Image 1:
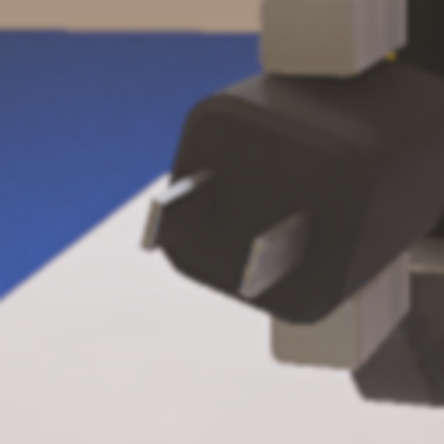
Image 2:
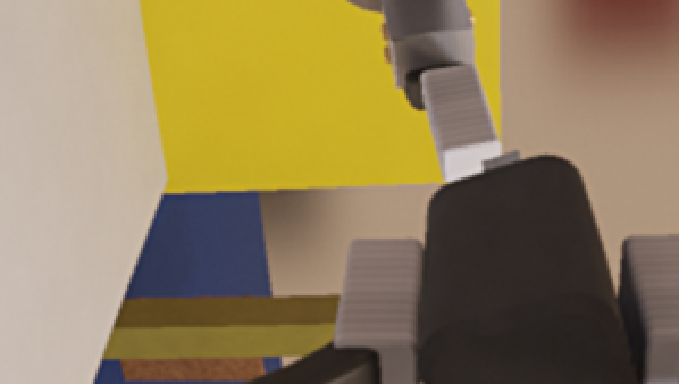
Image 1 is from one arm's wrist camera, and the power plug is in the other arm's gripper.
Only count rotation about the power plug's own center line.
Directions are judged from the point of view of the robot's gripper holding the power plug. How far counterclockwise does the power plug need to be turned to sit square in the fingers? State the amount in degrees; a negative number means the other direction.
-18
